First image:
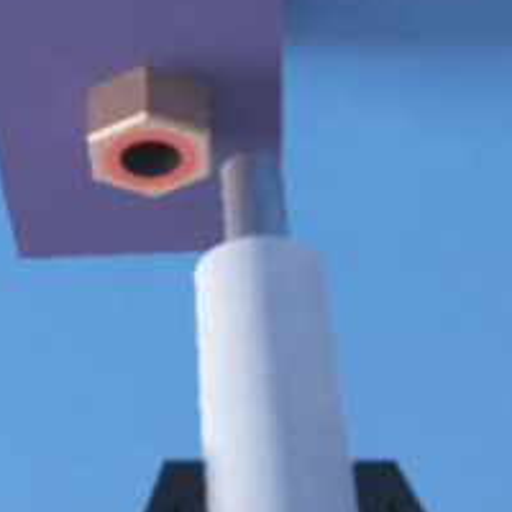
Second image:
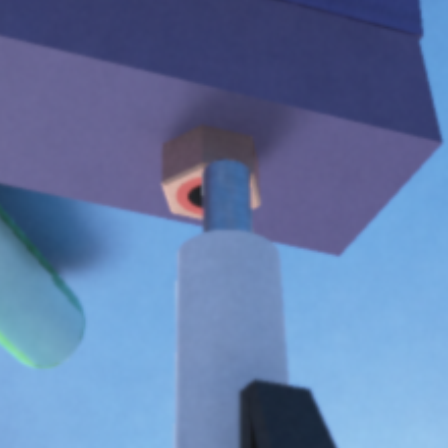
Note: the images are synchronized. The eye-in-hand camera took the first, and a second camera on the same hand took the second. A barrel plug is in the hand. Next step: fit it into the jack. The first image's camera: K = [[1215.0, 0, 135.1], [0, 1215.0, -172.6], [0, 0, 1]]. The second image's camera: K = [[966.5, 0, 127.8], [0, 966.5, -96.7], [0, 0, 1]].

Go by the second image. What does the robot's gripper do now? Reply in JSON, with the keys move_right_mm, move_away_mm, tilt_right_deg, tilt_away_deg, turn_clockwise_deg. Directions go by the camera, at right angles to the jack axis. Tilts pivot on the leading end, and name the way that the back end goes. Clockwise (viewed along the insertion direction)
{"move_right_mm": -1.8, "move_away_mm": 9.3, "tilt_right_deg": 0, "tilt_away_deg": 0, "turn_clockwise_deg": 0}
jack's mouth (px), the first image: (150, 159)
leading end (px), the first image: (251, 162)
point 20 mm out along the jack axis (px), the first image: (152, 365)
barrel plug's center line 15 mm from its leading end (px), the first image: (264, 317)
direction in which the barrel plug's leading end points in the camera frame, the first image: [0.00, -0.63, 0.78]
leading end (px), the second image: (225, 168)
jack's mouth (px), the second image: (211, 196)
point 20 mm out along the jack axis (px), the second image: (214, 361)
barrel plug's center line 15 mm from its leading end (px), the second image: (229, 293)
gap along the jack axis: 2 mm
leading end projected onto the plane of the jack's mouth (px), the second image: (225, 151)
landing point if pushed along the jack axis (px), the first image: (249, 143)
